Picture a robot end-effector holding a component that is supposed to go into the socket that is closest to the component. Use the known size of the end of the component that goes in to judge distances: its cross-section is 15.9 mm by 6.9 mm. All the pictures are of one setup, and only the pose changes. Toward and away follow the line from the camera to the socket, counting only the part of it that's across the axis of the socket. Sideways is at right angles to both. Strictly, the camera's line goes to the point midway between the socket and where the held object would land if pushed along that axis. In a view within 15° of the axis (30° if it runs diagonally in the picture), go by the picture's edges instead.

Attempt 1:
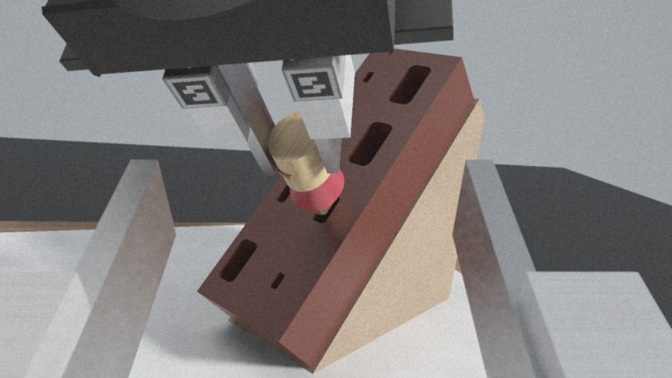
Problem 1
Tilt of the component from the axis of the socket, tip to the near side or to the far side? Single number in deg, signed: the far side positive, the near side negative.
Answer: 13

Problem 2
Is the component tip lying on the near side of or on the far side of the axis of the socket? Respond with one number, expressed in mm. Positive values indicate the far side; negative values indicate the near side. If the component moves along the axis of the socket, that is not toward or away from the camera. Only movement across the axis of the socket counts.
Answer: -0.4

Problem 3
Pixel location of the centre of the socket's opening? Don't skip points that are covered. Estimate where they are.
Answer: (326, 208)

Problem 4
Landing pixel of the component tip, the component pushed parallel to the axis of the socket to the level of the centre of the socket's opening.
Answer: (326, 208)

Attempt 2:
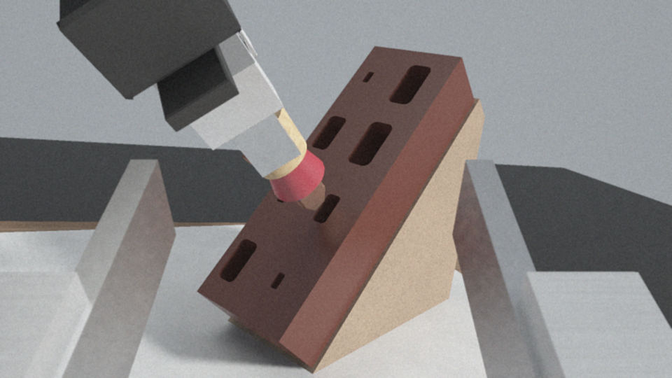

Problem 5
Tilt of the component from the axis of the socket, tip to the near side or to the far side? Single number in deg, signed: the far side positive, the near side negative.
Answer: 0

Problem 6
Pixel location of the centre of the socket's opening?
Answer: (326, 208)

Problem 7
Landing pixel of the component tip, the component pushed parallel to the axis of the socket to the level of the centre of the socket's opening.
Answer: (322, 209)

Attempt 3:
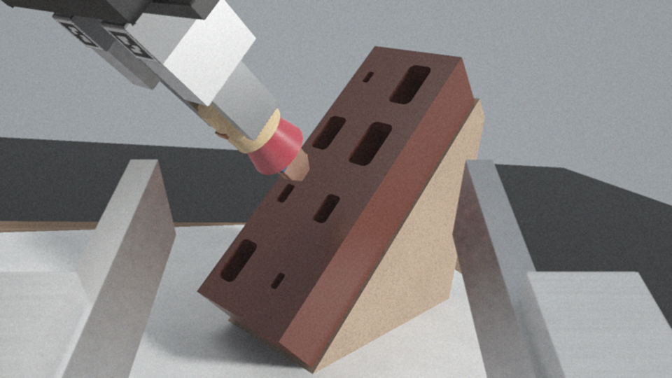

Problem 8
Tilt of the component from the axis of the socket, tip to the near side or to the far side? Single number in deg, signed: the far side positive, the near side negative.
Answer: 0

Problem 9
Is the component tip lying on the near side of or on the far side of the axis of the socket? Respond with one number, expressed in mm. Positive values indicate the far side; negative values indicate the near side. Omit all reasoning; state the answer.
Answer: 6.4

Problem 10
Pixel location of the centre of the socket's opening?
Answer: (326, 208)

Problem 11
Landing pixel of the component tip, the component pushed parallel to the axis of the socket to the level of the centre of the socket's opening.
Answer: (322, 200)

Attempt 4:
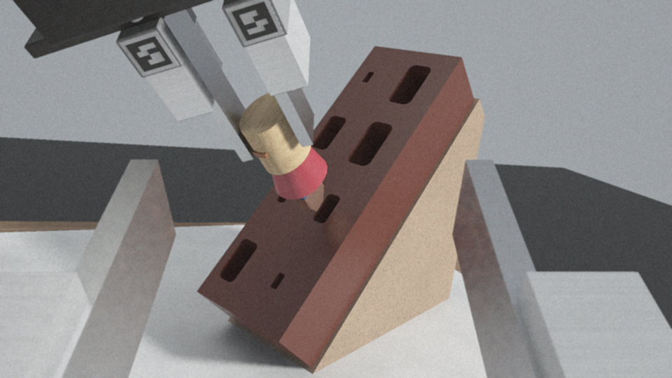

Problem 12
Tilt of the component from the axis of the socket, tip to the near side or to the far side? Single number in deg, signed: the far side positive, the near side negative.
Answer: -1

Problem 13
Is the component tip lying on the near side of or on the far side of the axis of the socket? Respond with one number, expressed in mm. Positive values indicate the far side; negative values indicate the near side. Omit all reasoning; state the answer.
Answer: -1.6

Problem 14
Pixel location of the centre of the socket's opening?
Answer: (326, 208)

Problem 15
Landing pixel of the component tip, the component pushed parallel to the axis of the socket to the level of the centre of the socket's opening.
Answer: (323, 213)

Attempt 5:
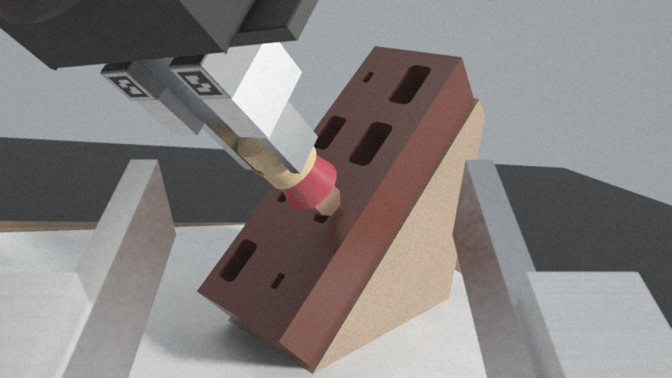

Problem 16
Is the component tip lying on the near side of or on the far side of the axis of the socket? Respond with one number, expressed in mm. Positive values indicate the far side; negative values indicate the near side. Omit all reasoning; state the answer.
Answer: -6.3

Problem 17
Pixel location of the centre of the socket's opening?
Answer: (326, 208)

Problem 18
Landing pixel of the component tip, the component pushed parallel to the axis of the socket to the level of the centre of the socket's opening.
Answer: (336, 212)

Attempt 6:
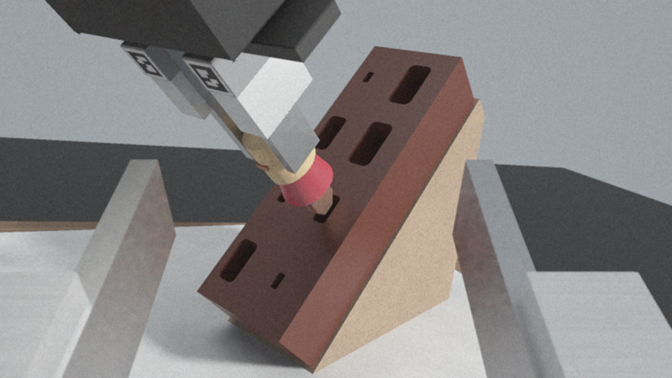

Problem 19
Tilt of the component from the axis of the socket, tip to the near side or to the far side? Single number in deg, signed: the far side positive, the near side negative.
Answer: 0

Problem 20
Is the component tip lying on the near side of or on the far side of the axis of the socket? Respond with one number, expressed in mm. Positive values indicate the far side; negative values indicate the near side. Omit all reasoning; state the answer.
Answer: 0.0

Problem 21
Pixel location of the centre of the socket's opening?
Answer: (326, 208)

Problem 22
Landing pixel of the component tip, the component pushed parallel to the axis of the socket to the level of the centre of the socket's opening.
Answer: (326, 208)

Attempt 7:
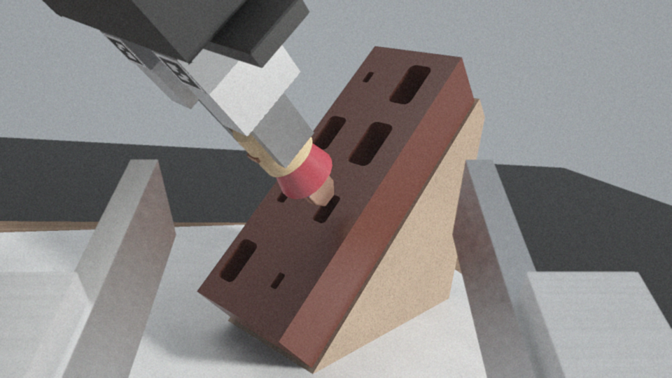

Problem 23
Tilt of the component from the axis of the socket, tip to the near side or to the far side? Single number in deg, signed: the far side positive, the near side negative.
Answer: 0

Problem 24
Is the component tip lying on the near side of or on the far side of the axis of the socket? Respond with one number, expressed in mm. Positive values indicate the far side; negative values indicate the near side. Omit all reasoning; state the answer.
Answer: -5.9

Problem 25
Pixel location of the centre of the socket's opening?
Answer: (326, 208)

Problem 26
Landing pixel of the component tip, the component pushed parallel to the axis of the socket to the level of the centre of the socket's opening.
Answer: (336, 211)

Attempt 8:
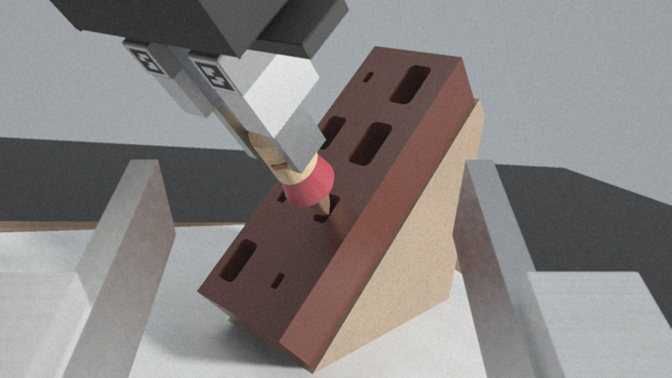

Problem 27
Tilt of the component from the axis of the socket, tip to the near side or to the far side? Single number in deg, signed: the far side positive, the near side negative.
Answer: 1

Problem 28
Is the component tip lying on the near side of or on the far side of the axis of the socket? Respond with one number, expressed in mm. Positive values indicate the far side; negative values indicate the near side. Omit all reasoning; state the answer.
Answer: -1.8

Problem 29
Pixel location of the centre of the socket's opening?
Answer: (326, 208)

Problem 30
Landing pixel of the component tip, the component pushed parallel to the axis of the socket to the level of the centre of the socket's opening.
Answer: (327, 210)
